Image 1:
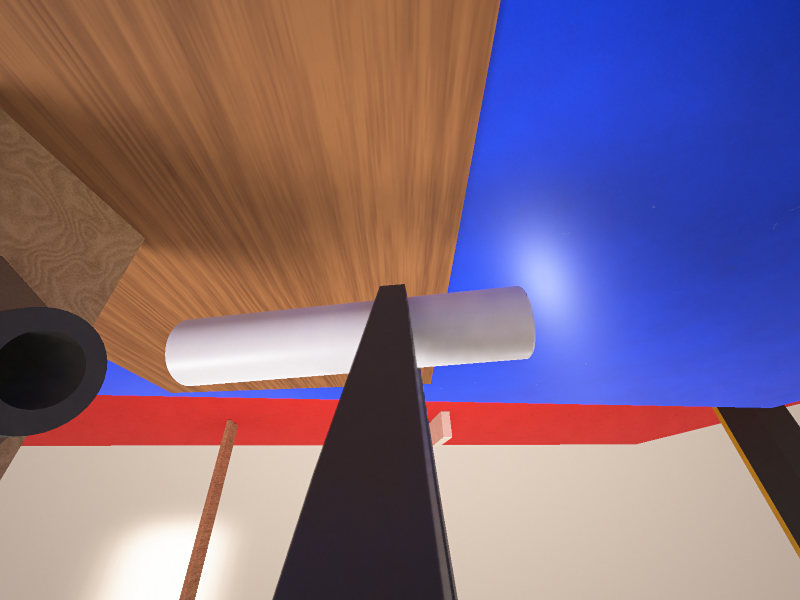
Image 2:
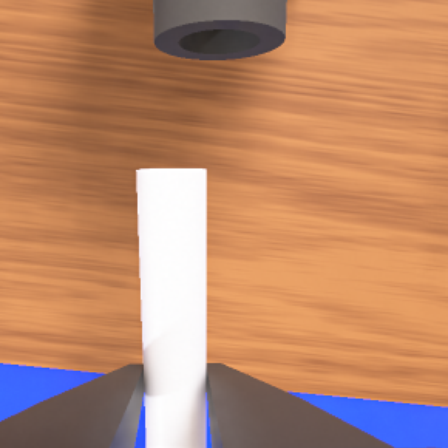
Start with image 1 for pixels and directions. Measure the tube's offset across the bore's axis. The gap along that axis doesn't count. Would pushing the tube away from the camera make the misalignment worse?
Yes
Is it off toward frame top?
Yes
